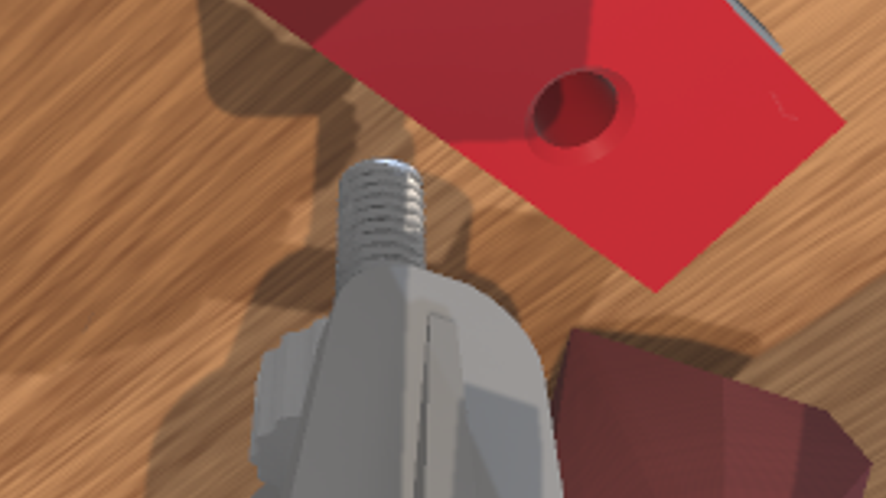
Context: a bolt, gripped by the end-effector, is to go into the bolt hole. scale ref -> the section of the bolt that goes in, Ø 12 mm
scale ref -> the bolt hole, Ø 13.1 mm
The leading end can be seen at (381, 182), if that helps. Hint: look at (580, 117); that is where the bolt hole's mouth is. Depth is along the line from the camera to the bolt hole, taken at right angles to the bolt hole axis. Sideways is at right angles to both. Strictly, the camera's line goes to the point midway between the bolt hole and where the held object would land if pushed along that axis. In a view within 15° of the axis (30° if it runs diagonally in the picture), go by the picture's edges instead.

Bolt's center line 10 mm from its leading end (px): (381, 243)
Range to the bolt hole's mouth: 15.0 cm
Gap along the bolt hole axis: 2 mm
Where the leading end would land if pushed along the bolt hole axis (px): (378, 174)
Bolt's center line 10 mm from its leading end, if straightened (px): (395, 228)

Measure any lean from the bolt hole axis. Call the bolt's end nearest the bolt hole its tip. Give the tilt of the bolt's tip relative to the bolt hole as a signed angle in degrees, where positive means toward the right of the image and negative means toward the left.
+15°

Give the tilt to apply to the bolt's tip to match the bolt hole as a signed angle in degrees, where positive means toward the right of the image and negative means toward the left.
-15°

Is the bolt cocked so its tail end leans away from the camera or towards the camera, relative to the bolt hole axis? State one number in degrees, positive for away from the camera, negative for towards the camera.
10
